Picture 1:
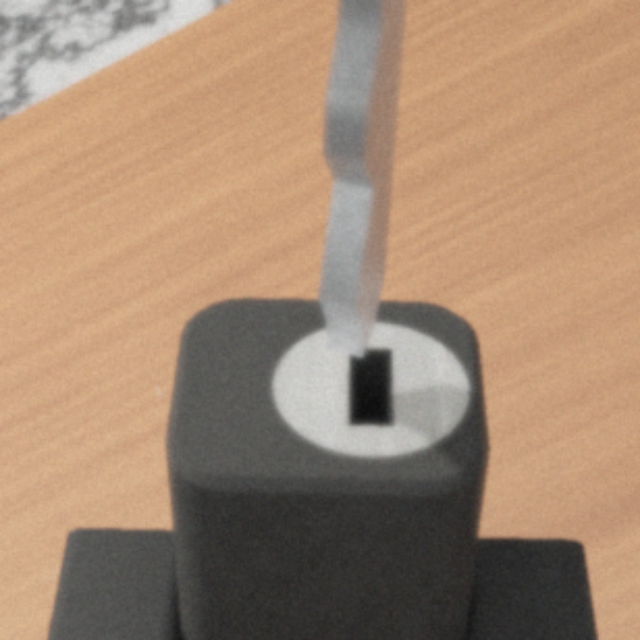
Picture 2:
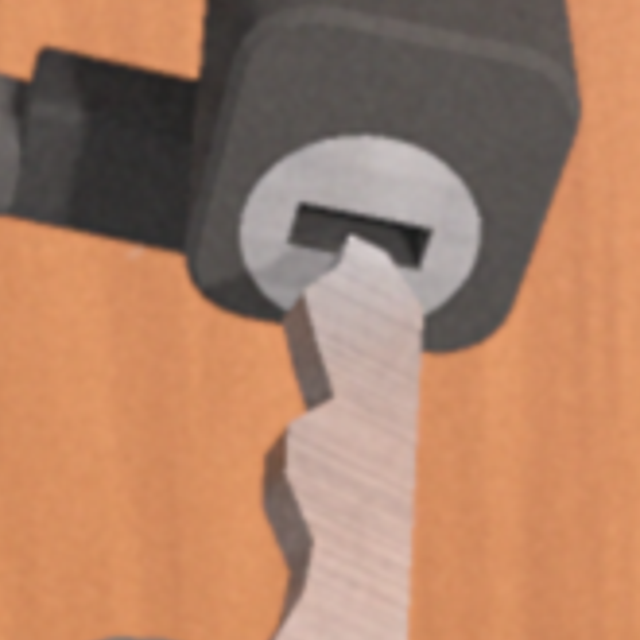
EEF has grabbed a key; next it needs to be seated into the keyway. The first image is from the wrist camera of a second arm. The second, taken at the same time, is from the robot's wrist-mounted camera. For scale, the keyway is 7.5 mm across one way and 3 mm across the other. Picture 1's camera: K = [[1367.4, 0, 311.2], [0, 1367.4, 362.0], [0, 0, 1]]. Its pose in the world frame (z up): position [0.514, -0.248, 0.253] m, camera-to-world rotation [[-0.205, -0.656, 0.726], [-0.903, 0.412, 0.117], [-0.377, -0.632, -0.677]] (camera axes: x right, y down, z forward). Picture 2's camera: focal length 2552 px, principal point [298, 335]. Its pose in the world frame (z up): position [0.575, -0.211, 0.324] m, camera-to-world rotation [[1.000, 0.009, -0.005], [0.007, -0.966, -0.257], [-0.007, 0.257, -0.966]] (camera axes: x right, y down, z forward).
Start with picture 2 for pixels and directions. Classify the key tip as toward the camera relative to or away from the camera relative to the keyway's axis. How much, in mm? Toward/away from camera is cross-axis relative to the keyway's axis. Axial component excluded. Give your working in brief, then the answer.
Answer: Picture 2: tip at [357, 259], keyway at [359, 235]
Picture 1: tip at [349, 342], keyway at [371, 386]
Let g be the gap along the axis, d the offset away from picture 2's camera, and s the offset to the right in picture 2
s ≈ -0.2 mm
In picture 2 it looks 1.2 mm out along the axis: 0.58 g + 0.81 d = 1.2
In picture 1 it looks -1.5 mm across the axis (right is positive): 0.95 d - 0.3 s = -1.5
Solving: g = 4.4 mm, d = -1.6 mm
Answer: Toward, 1.6 mm

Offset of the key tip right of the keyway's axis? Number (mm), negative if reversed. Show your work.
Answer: Tip at [357, 259], keyway at [359, 235]
Gap along the axis ≈ 4.3 mm
Pushed straight in, it lands at [356, 211]
Its miss has a component of 3.0 px left
Scale that way ≈ 18.66 px/mm
Offset = 3.0 / 18.66 = 0.2 mm
Answer: -0.2

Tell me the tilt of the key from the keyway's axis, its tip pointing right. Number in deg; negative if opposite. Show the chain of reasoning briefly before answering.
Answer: Tip at [357, 259]
20 mm back along its center line: [335, 516]
If it were straight, that would be at [360, 516]
The difference has a component of 25.6 px left
At about 21.79 px/mm, that's 25.6 / 21.79 = 1.2 mm
Its rear end leans asin(1.2 / 20) = 3° that way, so its tip points right
Answer: +3

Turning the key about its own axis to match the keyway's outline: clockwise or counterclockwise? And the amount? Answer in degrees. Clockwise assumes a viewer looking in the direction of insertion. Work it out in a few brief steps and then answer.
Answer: Across its tip, its midline runs from [340, 250] to [374, 267]
Matched to the keyway, that would run from [338, 254] to [376, 263]
So it's rolled about 17° clockwise
Answer: Counterclockwise, 17°
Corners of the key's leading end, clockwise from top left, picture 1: [337, 327], [371, 335], [362, 357], [327, 348]
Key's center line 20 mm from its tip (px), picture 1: [364, 71]
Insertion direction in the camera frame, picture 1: [-0.01, 0.74, 0.67]
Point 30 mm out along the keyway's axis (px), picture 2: [366, 629]
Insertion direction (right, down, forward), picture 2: [0.01, -0.62, 0.79]
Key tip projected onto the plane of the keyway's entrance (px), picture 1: [347, 392]
